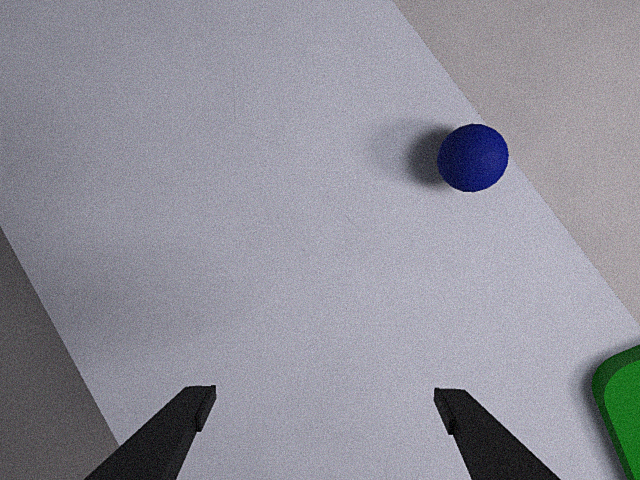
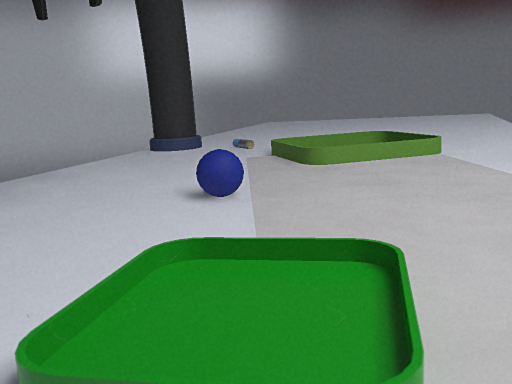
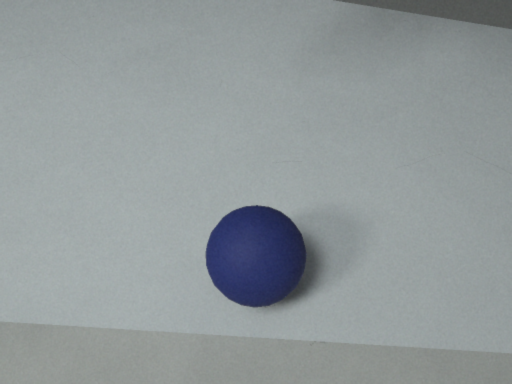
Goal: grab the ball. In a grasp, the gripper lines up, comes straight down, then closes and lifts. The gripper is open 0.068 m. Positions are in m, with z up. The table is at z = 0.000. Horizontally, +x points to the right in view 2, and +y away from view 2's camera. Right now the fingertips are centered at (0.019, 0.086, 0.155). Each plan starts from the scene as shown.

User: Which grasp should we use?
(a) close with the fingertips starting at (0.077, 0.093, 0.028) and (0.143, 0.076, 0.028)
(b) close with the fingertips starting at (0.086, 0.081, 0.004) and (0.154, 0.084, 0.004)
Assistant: (b)
